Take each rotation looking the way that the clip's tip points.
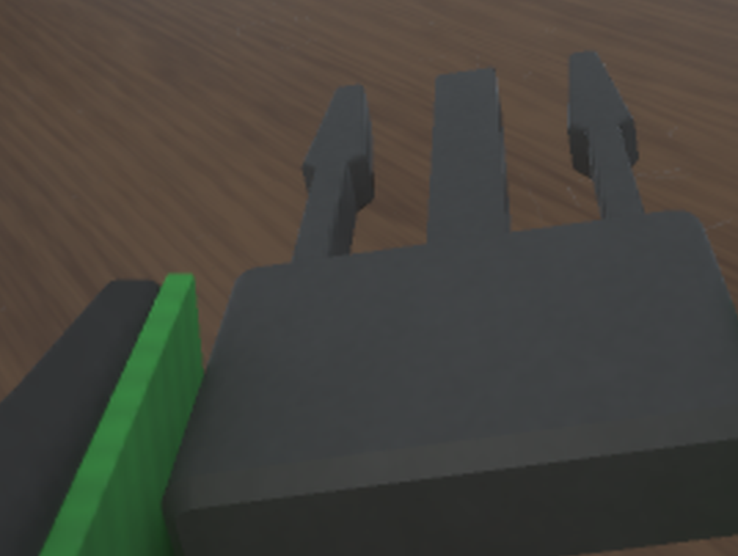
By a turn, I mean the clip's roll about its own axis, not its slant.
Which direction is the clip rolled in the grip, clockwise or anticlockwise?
Anticlockwise
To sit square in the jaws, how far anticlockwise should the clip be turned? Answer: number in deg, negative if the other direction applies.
-9
